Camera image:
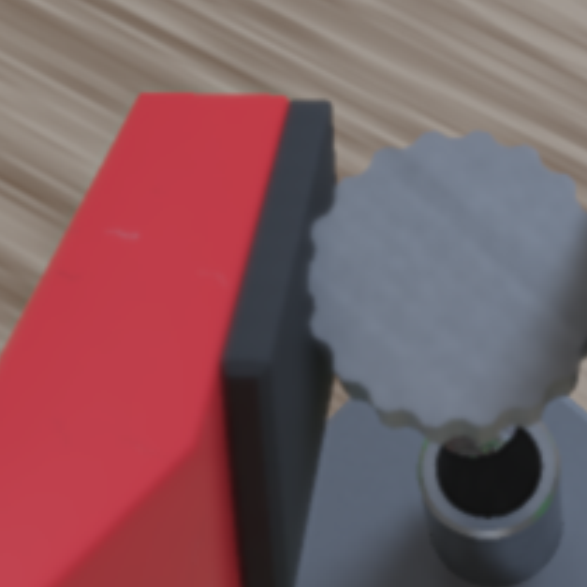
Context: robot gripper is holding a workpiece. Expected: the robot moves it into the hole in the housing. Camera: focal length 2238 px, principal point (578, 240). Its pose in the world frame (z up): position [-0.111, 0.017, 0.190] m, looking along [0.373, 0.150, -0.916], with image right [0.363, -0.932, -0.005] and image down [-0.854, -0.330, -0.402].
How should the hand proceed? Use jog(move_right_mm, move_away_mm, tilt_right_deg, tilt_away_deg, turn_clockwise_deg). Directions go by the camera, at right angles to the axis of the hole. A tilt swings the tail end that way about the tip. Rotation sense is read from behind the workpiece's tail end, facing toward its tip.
jog(0.5, -0.8, 0, 10, 0)
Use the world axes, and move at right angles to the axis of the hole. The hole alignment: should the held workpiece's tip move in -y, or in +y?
-y
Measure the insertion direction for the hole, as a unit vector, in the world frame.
[0.00, 0.00, -1.00]
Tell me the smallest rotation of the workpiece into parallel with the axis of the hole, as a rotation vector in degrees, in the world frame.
[-5, 9, 0]
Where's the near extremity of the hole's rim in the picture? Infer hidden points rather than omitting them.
(496, 518)
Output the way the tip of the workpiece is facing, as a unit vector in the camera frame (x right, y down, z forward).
[-0.03, 0.24, 0.97]
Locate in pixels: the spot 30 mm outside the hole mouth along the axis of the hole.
(466, 299)
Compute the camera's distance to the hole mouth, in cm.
15.3 cm
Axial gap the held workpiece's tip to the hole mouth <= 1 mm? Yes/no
No
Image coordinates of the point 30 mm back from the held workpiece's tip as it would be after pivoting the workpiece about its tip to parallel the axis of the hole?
(445, 220)
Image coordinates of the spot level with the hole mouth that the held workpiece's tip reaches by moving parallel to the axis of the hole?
(479, 456)
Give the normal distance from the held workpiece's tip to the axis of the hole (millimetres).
1.0 mm
